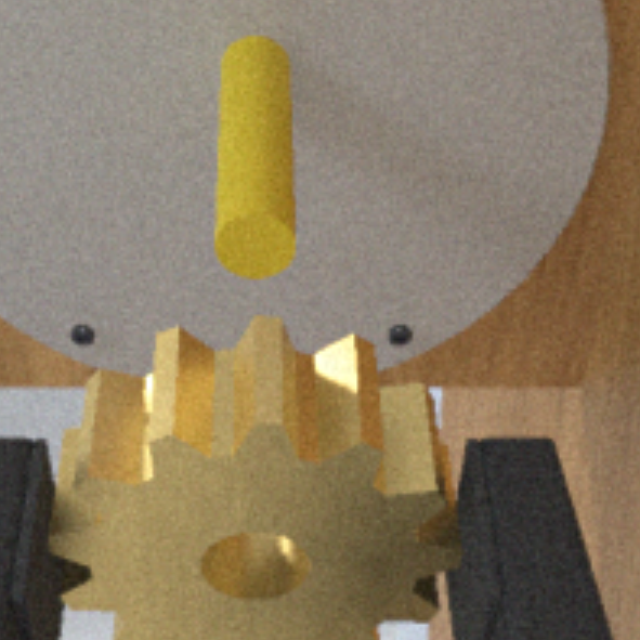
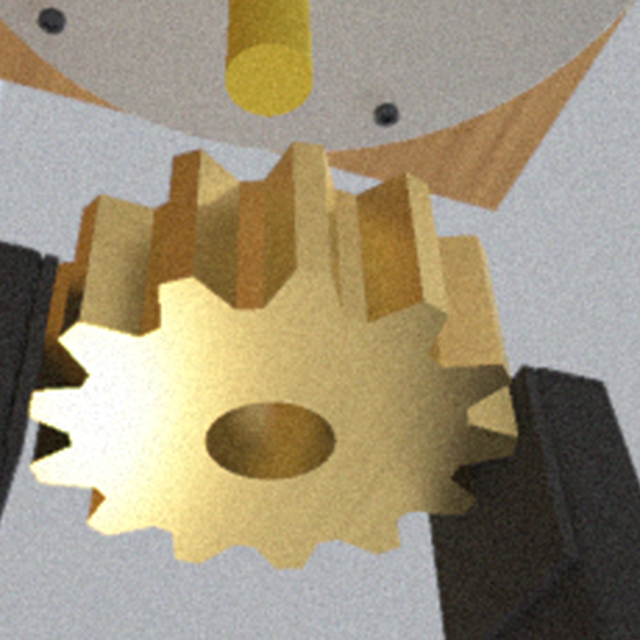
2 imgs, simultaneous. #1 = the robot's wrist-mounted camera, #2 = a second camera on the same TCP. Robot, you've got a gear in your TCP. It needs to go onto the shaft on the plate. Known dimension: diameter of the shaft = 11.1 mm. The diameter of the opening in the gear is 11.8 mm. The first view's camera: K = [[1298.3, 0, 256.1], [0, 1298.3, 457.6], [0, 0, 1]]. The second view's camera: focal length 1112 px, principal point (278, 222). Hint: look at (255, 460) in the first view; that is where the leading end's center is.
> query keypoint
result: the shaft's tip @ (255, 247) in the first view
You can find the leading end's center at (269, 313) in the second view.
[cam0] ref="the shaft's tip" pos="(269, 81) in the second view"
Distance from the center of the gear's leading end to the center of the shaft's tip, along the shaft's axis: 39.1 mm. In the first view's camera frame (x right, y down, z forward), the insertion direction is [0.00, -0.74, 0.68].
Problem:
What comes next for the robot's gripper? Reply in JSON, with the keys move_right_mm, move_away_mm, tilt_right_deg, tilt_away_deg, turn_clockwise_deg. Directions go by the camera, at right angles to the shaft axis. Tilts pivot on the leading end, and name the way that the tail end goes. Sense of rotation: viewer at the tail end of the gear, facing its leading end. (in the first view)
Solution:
{"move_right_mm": 0.0, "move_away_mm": -0.1, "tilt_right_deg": 0, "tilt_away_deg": 0, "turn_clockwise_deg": 0}
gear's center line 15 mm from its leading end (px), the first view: (254, 563)
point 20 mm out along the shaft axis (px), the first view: (255, 347)
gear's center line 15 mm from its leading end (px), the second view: (270, 438)
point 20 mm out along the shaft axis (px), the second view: (269, 186)
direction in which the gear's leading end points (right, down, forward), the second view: [-0.01, -0.69, 0.73]
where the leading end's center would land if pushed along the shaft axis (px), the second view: (269, 80)
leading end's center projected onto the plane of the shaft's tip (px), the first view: (255, 247)
